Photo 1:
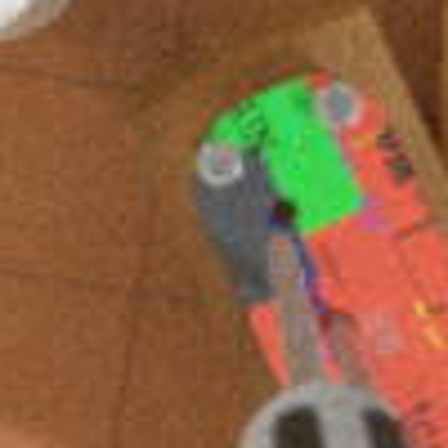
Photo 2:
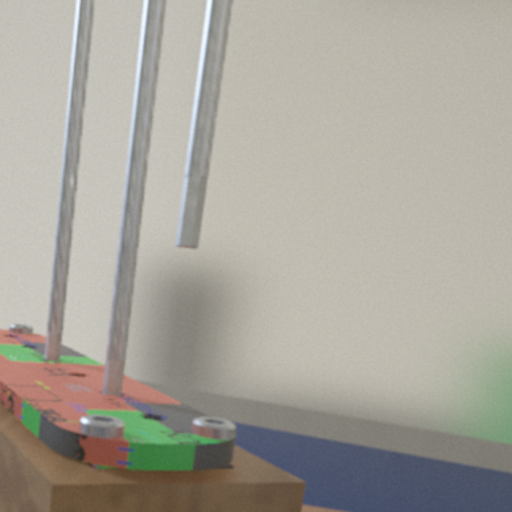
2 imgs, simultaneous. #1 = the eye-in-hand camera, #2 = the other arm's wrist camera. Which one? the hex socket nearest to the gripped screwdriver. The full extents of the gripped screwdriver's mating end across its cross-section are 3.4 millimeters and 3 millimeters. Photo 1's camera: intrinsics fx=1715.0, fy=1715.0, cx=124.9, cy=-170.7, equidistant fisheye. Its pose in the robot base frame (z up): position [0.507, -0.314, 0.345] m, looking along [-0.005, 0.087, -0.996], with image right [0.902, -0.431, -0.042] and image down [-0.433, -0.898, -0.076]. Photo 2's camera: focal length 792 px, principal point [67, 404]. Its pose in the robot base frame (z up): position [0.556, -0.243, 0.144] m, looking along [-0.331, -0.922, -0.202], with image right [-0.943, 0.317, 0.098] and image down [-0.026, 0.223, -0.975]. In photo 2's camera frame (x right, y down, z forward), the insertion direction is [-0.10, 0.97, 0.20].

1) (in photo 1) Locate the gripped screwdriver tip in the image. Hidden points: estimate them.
[279, 244]
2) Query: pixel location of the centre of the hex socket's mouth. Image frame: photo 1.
[283, 211]
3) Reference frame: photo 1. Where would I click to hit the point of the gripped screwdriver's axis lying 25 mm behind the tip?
[288, 285]
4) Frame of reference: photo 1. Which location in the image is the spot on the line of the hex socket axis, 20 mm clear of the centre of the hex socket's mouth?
[292, 235]
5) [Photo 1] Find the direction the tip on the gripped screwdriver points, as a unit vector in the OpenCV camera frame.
[0.05, 0.07, 1.00]
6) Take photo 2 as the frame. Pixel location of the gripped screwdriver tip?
[186, 247]
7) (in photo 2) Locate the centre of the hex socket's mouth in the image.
[153, 417]
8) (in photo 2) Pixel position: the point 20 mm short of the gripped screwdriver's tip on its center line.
[206, 103]
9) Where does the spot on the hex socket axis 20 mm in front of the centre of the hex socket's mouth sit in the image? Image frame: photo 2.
[169, 285]
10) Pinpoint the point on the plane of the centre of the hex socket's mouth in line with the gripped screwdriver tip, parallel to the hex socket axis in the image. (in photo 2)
[164, 418]
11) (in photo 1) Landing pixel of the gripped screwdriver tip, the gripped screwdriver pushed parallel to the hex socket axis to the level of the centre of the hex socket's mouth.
[270, 212]
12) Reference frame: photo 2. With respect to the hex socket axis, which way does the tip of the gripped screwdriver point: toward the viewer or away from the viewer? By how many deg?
1° toward
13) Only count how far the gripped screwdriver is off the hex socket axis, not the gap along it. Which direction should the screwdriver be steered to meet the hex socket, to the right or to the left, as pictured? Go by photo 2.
It should be steered to the left.
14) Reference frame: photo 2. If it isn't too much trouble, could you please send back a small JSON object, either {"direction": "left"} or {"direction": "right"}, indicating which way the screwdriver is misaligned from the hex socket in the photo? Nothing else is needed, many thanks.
{"direction": "right"}
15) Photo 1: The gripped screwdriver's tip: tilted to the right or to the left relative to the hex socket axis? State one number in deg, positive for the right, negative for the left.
1
